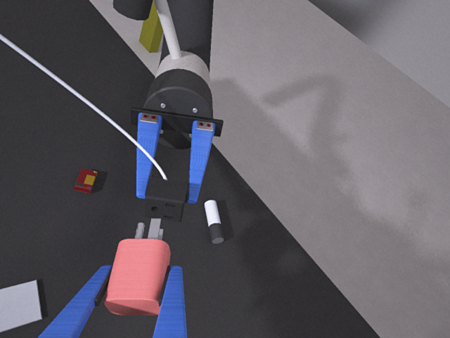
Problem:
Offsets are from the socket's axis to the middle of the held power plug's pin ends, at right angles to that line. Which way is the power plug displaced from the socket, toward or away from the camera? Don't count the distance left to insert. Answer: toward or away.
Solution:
toward
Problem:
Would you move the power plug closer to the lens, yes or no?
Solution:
No
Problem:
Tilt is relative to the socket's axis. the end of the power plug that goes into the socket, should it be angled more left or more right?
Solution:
right
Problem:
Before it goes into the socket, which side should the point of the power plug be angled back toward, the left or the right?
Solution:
It should be angled back toward the right.
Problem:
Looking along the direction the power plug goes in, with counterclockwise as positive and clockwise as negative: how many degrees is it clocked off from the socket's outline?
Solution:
10°
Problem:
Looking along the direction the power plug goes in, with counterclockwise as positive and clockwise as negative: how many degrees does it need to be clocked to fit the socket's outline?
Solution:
-10°
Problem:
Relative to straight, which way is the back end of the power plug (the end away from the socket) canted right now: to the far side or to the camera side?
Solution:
Far side
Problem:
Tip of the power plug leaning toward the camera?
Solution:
Yes
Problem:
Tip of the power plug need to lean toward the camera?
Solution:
No
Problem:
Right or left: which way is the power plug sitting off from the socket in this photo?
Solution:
left
